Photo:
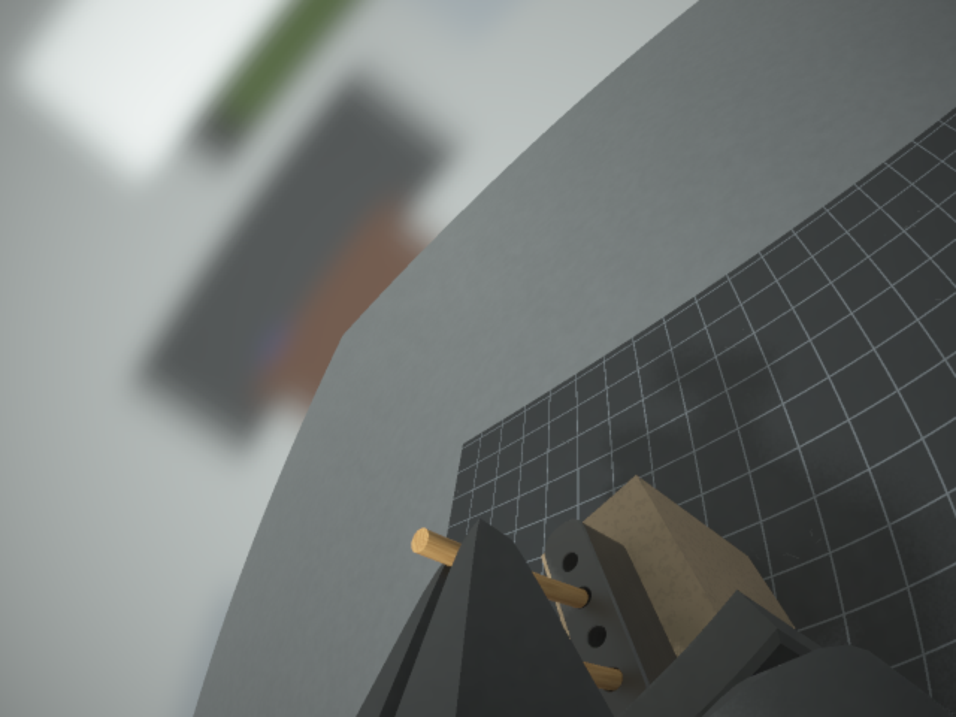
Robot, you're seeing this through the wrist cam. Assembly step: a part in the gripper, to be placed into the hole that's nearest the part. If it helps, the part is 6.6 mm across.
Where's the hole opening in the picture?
(582, 597)
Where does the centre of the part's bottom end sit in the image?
(579, 598)
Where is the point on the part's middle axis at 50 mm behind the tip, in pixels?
(467, 559)
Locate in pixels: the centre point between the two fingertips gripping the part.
(474, 552)
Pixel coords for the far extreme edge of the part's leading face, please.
(572, 595)
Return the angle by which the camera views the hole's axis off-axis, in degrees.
43 degrees
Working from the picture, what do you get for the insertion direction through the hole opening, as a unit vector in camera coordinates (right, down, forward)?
[0.74, 0.54, 0.39]
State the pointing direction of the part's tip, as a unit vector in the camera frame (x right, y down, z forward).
[0.71, 0.52, 0.48]
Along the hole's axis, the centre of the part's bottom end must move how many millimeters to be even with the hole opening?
0.5 mm
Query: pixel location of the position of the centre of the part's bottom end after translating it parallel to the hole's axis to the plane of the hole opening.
(580, 599)
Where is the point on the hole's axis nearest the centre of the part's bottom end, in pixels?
(581, 596)
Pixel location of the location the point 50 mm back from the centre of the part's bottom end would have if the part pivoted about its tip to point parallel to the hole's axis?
(461, 547)
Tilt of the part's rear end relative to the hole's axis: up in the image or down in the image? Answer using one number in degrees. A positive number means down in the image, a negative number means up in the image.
+2
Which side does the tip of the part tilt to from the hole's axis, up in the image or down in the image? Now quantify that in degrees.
Up, 2 degrees
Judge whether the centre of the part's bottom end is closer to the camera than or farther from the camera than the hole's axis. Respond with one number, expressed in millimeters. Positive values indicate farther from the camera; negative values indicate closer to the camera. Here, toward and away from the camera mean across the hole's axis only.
+0.4
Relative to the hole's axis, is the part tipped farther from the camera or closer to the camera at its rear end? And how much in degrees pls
Closer, 5 degrees
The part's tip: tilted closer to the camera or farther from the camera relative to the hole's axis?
Farther
